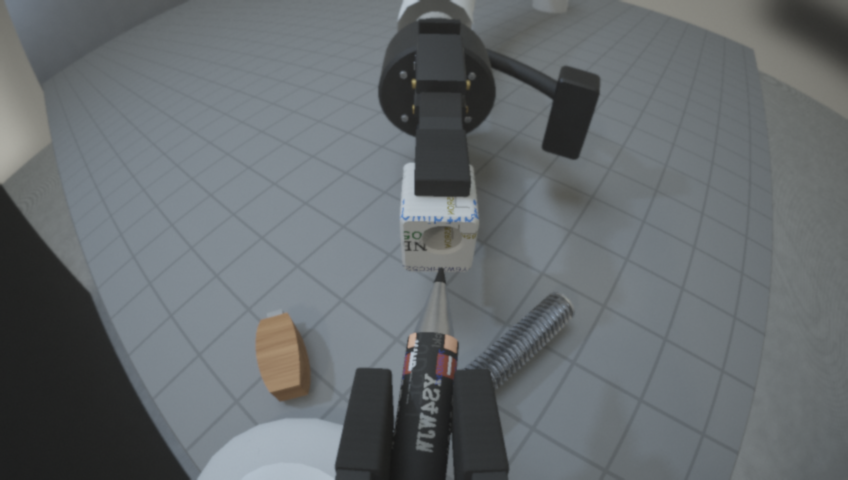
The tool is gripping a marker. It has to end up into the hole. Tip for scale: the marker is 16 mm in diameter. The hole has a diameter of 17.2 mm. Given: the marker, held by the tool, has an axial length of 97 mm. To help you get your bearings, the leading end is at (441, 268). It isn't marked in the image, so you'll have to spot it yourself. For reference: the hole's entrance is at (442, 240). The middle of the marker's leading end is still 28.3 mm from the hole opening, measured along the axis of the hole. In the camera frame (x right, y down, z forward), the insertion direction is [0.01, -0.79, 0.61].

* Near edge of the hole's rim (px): (441, 227)
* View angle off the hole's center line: 52°
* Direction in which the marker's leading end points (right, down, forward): [0.12, -0.80, 0.59]
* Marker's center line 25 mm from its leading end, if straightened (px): (442, 336)
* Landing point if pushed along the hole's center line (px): (440, 207)
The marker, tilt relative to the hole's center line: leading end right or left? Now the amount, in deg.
6° right
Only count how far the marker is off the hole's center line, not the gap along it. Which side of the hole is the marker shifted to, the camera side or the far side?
The camera side, 21.3 mm.
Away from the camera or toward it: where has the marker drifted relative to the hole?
Toward it
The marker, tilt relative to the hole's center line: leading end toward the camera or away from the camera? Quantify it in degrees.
1° toward
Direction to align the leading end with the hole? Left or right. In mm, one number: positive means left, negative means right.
-0.4
